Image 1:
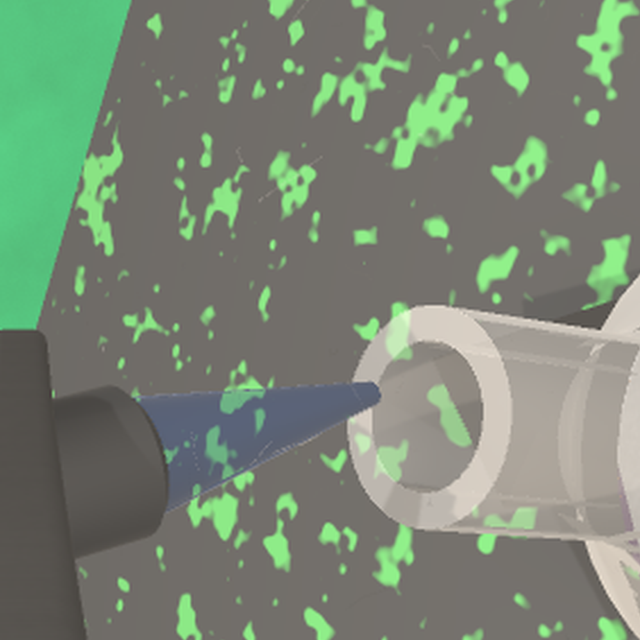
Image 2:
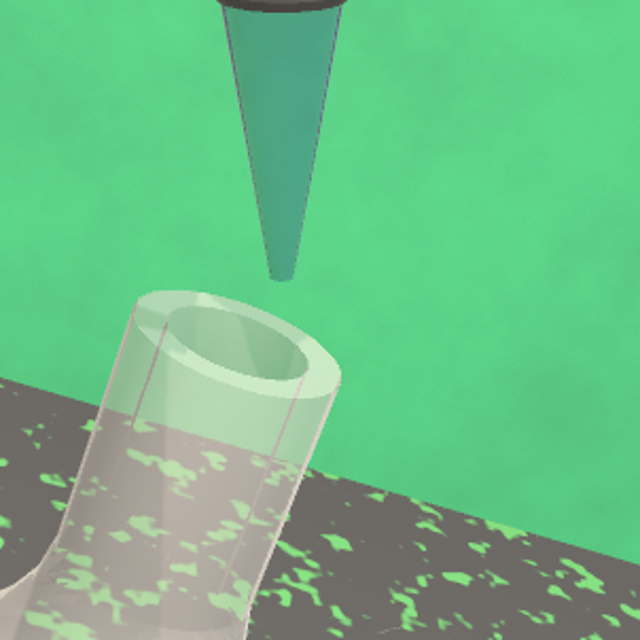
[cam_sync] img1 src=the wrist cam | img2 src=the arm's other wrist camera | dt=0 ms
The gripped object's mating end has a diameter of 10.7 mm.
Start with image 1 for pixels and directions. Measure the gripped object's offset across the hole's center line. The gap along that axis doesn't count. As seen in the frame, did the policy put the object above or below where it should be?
Above

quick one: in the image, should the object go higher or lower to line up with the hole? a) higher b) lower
b

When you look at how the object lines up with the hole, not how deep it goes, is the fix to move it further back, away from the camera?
Yes

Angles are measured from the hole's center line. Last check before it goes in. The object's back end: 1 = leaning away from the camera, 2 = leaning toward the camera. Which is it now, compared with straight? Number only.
1

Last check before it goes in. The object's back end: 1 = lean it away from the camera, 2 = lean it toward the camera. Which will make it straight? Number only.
2

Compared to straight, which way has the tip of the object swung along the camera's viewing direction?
Toward the camera

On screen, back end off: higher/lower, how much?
Lower, 18°

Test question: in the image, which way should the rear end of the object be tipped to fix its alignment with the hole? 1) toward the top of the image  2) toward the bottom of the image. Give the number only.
1
